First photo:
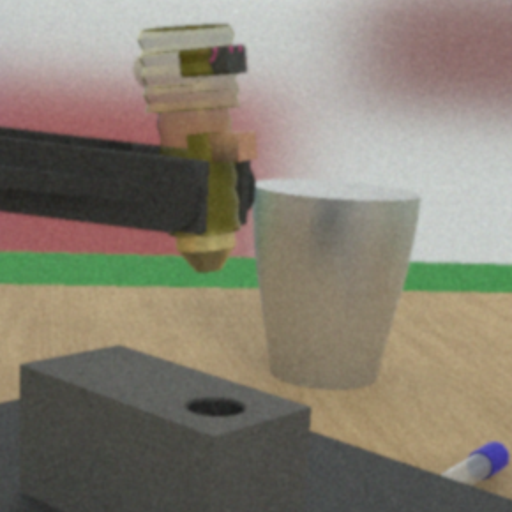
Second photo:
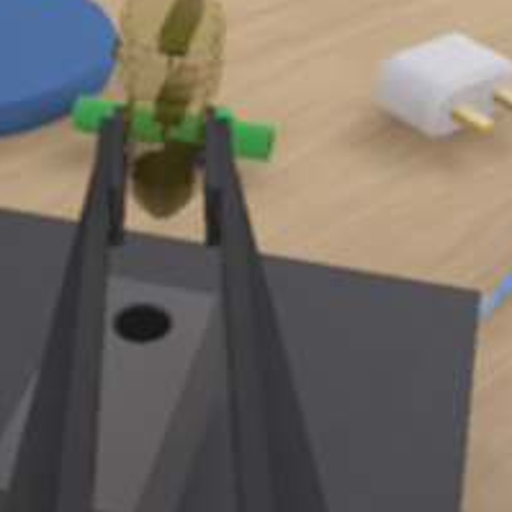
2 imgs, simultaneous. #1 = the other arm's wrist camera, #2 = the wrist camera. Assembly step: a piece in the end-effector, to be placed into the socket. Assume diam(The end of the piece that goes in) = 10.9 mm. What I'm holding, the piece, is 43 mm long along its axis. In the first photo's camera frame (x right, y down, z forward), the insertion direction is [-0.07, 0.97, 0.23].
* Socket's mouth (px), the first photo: (215, 406)
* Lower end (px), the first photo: (208, 270)
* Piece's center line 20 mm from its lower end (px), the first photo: (198, 160)
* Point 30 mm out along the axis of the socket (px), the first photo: (223, 253)
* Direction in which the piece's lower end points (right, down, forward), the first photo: [0.07, 0.97, 0.23]
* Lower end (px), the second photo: (160, 211)
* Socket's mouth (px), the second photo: (142, 322)
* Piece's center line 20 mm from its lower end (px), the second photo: (166, 125)
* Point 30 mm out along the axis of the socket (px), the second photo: (140, 196)
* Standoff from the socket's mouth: 27.2 mm
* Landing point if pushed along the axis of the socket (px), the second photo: (161, 325)
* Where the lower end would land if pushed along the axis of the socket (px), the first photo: (201, 410)
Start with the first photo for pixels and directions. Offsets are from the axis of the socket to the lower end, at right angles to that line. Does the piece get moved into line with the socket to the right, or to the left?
right
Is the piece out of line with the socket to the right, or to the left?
left
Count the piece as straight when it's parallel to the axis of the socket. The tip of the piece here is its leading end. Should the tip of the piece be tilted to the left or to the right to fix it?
The tip should be tilted to the left.
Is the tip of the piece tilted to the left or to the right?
The tip is tilted to the right.
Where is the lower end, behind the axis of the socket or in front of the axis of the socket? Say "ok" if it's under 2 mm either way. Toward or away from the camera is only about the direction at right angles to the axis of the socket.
In front
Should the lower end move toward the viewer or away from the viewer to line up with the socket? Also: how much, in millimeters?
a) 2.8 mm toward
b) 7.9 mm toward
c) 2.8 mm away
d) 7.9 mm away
c
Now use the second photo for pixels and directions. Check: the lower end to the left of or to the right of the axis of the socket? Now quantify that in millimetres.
3.7 mm right
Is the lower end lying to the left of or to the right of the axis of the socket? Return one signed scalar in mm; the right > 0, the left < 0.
3.7
